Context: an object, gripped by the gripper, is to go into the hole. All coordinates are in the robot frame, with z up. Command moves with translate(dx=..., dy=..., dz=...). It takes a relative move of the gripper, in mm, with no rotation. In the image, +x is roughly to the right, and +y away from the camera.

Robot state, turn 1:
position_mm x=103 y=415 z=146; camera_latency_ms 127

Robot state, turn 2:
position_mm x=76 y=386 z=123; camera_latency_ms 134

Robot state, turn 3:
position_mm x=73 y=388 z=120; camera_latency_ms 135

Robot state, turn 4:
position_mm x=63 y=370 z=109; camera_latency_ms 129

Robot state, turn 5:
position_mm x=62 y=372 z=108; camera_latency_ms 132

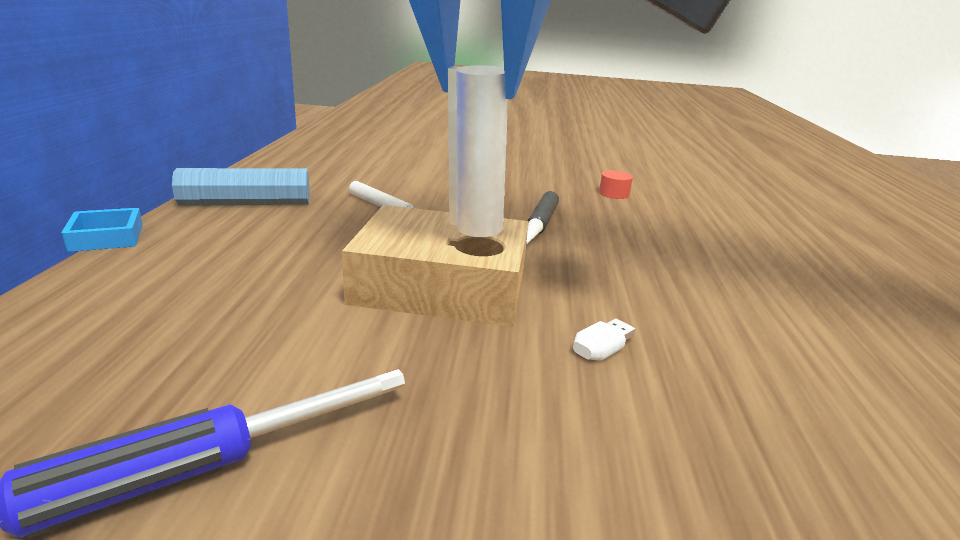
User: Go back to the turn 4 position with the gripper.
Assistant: translate(dx=1, dy=-2, dz=1)

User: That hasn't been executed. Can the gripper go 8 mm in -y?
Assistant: translate(dx=0, dy=-8, dz=0)
